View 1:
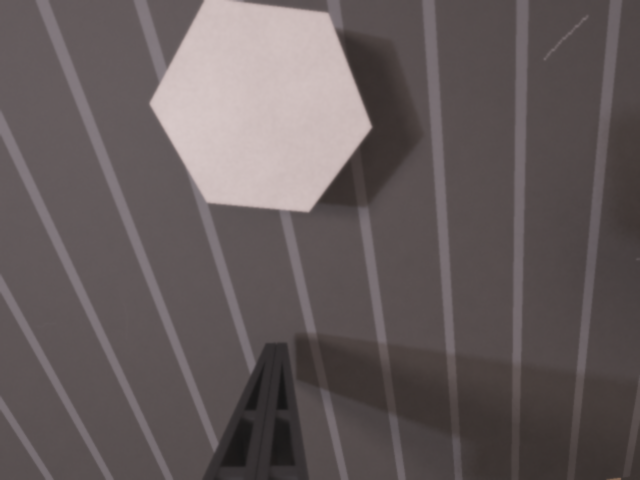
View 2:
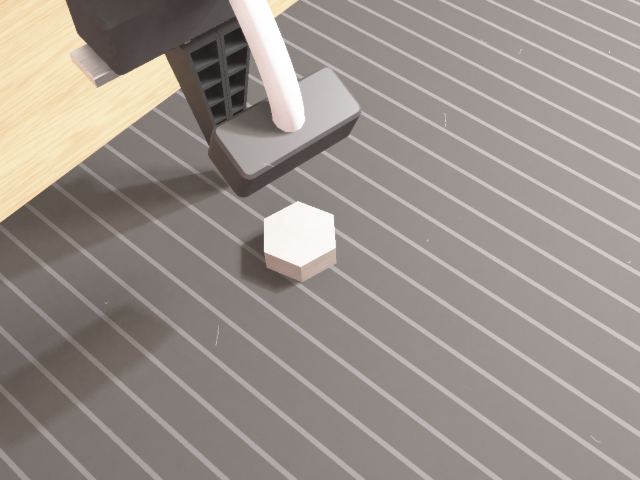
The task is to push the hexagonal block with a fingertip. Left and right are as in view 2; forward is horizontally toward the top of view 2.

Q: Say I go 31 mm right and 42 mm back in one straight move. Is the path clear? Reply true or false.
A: false
